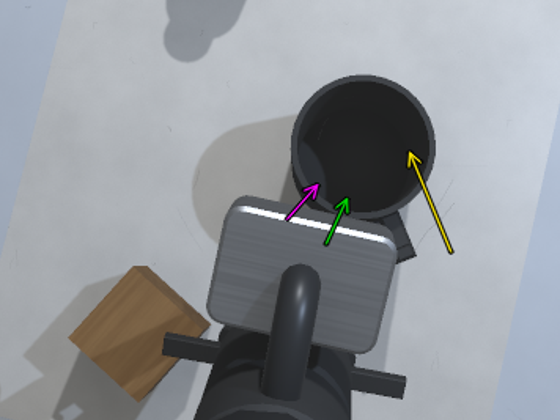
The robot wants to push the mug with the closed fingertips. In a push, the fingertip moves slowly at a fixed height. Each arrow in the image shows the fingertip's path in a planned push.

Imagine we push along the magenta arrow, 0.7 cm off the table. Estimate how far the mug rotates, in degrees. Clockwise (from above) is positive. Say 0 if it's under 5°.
9
